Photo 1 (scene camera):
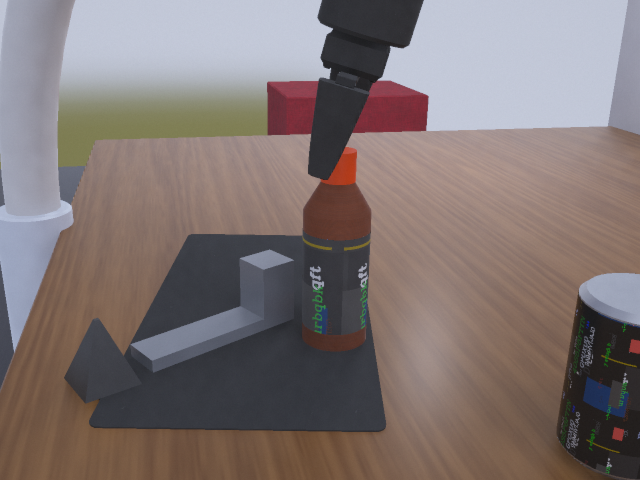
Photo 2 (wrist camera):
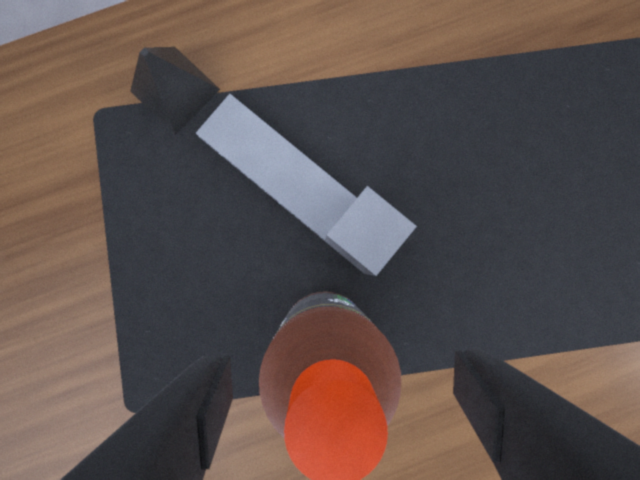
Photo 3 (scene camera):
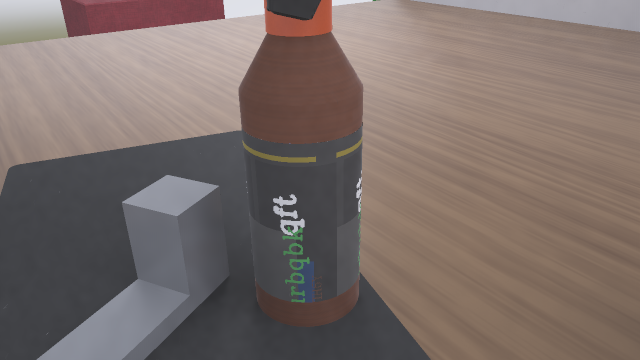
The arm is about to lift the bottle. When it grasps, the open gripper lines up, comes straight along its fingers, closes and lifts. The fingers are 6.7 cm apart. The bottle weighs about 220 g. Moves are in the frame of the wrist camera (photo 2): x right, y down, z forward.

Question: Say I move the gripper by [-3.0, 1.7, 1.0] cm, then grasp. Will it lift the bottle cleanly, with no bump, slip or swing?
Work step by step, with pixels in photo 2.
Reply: Open fingertips: [146, 419] and [353, 414]
Their height above the table: 13.7 cm
Way in: a finger hits the bottle at [362, 476].
Answer: No.

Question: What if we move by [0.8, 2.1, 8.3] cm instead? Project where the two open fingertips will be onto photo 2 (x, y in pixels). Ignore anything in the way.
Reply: [282, 365] and [416, 362]

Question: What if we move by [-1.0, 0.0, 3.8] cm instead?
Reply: [226, 345] and [397, 341]

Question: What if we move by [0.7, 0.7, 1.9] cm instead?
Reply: [263, 379] and [456, 374]

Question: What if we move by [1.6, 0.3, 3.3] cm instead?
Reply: [293, 357] and [469, 353]
